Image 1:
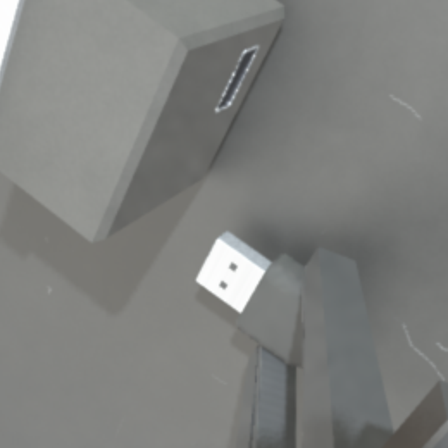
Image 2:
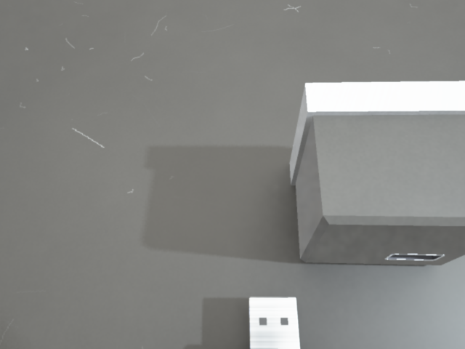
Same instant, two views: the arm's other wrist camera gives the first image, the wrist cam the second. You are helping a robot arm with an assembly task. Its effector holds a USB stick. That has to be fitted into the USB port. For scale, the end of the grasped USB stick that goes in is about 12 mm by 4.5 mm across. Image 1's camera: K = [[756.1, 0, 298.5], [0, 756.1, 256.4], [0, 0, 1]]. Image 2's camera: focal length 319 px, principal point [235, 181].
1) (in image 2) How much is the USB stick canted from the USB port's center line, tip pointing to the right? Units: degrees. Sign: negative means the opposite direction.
-2
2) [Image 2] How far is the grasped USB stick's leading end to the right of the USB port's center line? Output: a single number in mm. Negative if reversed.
-36.6
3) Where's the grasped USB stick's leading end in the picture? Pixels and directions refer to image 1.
[211, 255]
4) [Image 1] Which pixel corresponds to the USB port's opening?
[236, 79]
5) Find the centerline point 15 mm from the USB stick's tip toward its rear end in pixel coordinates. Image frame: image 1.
[270, 297]
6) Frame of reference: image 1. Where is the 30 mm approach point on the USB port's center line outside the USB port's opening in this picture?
[373, 179]
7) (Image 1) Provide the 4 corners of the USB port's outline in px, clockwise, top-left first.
[244, 52], [257, 47], [229, 104], [216, 110]
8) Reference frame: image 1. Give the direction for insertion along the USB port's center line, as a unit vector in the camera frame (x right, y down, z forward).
[-0.79, -0.60, 0.10]
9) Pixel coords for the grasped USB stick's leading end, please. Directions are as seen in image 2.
[272, 298]
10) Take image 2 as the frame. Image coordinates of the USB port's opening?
[413, 257]
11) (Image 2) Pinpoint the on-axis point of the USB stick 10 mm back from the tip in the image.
[274, 340]
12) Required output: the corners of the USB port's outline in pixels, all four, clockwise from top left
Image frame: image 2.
[386, 258], [393, 254], [442, 255], [433, 259]
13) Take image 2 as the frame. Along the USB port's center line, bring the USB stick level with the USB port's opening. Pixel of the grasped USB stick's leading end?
[271, 257]
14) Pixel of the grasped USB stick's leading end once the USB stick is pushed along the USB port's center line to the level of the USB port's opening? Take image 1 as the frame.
[170, 224]
